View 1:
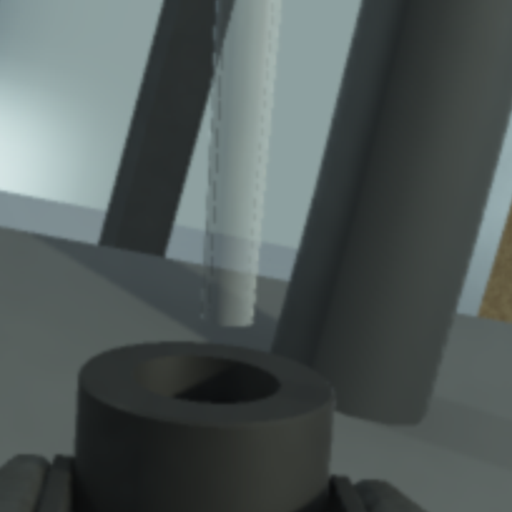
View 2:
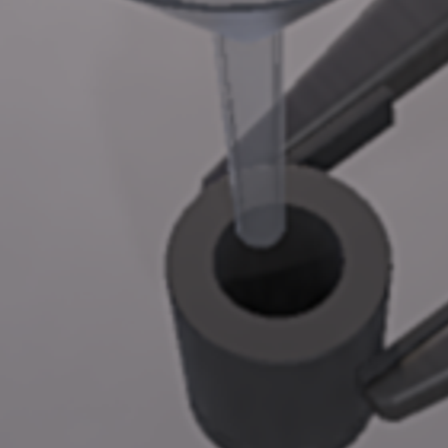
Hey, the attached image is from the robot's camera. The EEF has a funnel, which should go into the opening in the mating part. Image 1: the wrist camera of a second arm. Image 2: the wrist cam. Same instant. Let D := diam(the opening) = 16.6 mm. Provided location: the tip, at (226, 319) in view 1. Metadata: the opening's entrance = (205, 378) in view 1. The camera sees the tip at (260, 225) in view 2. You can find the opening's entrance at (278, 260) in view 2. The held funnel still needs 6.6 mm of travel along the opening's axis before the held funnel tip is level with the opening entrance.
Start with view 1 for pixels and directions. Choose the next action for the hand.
It's lined up and straight, so push it straight in.
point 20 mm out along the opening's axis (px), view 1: (216, 201)
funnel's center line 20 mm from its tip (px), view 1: (239, 142)
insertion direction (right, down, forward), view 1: [-0.05, 0.99, 0.09]
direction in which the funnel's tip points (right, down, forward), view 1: [-0.06, 0.99, 0.09]
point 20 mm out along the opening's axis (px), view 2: (274, 168)
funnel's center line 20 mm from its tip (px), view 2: (253, 125)
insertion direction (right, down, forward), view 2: [0.01, 0.32, 0.95]
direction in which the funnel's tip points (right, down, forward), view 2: [0.01, 0.33, 0.95]
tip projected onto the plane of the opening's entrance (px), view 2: (261, 254)
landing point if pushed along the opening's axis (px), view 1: (223, 376)
